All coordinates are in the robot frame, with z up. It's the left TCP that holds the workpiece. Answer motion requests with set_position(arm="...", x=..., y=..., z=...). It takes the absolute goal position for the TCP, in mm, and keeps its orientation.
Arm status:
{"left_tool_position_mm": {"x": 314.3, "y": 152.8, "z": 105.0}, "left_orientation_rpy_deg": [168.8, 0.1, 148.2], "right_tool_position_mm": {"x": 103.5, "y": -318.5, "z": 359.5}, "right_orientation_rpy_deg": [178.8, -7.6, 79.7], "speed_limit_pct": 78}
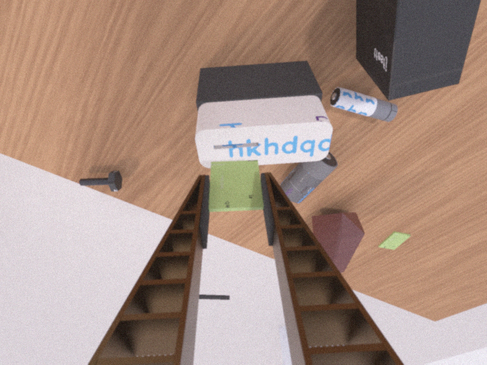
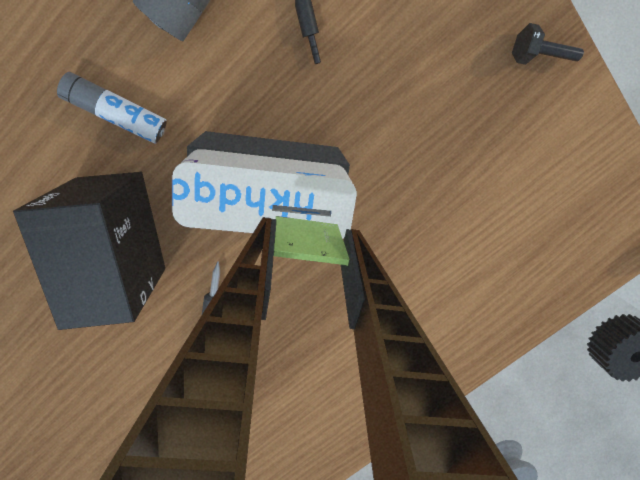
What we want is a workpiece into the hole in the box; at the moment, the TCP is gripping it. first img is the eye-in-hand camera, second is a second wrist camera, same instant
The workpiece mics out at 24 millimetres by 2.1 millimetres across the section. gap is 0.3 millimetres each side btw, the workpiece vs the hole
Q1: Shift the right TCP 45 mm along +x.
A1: set_position(arm="right", x=148.5, y=-318.5, z=359.5)
